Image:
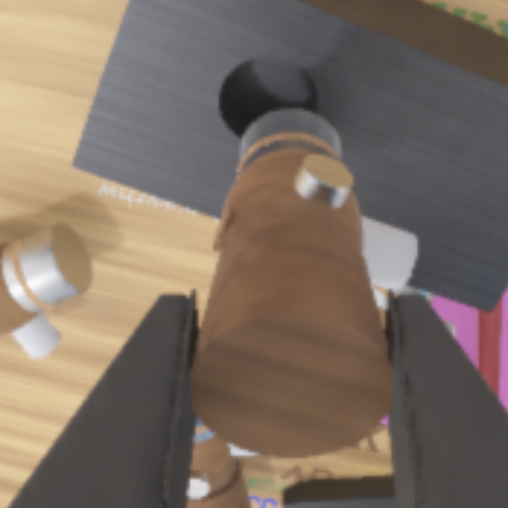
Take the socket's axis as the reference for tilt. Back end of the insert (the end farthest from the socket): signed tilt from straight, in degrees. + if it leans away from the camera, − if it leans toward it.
2°
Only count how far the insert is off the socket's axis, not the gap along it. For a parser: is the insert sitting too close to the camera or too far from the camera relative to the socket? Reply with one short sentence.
It is too far from the camera.
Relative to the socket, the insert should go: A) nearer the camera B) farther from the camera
A
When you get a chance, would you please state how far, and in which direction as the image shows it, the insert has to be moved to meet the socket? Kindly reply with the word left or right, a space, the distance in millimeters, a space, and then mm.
left 4 mm
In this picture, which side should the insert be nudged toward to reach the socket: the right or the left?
It should be nudged toward the left.
